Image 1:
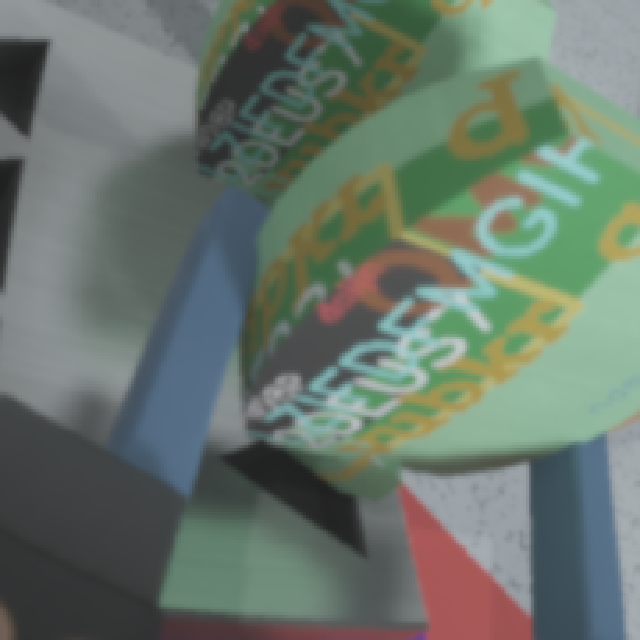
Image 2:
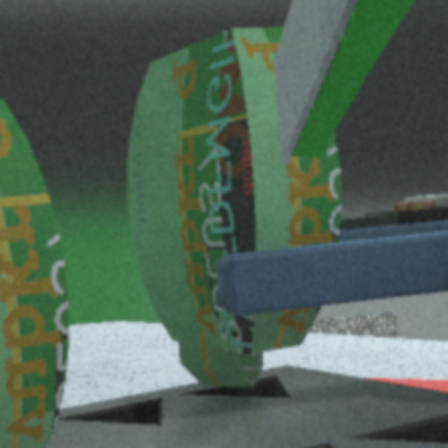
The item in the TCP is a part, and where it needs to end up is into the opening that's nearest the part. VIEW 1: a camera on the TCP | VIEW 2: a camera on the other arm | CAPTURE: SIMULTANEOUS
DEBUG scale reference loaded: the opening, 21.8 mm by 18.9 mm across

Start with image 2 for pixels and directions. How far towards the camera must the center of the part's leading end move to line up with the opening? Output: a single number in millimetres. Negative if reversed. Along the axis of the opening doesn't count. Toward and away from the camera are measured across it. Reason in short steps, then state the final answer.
Image 2: tip at (235, 382), opening at (247, 388)
Image 1: tip at (314, 450), opening at (310, 473)
Let g be the gap along the axis, d the offset away from image 2's camera, and s the offset to the right in image 2
s ≈ -2.4 mm
In image 2 it looks 1.3 mm out along the axis: 0.98 g + 0.2 d = 1.3
In image 1 it looks -2.1 mm across the axis (down is positive): 0.96 d + 0.29 s = -2.1
Solving: g = 1.6 mm, d = -1.5 mm
Answer: -1.5
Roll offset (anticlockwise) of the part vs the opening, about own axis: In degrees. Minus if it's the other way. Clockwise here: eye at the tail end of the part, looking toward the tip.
-2
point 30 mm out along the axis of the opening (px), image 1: (449, 360)
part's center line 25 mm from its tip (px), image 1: (427, 355)
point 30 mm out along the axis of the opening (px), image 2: (238, 234)
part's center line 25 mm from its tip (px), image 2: (226, 253)
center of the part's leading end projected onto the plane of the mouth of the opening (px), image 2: (235, 391)
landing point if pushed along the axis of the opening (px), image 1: (308, 455)
